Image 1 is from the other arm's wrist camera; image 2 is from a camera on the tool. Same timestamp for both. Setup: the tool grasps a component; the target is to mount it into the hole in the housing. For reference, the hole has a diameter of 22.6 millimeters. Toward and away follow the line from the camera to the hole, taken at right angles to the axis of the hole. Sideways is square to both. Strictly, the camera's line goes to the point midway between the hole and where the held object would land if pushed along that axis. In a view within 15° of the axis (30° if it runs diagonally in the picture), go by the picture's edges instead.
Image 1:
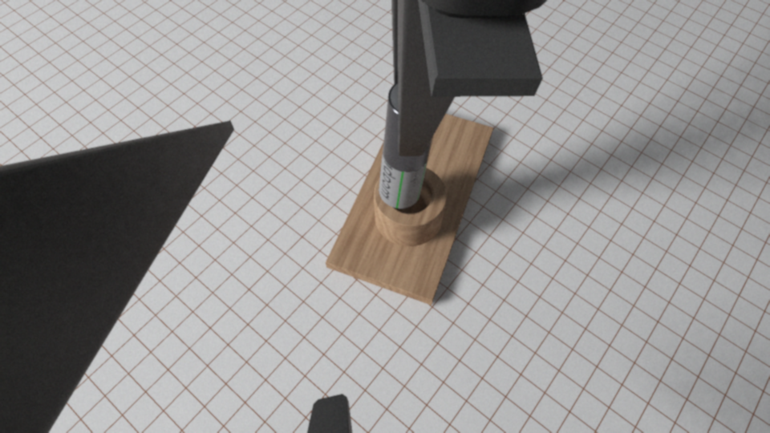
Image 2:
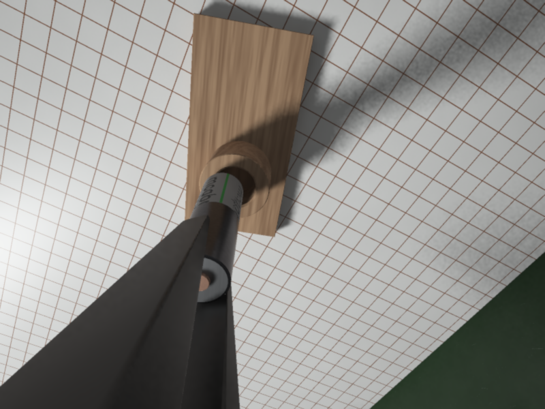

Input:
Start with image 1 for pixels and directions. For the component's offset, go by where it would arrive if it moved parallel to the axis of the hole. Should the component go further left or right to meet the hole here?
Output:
right
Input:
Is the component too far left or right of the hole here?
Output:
left
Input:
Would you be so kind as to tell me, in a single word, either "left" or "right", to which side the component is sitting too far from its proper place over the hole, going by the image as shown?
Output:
left
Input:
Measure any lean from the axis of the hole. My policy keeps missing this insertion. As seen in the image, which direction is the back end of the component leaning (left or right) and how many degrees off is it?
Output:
Right, 3 degrees
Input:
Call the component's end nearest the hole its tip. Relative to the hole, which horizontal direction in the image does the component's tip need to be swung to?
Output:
Right
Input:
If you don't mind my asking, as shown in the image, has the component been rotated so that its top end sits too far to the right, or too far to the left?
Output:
Its top end sits 3° too far to the right.
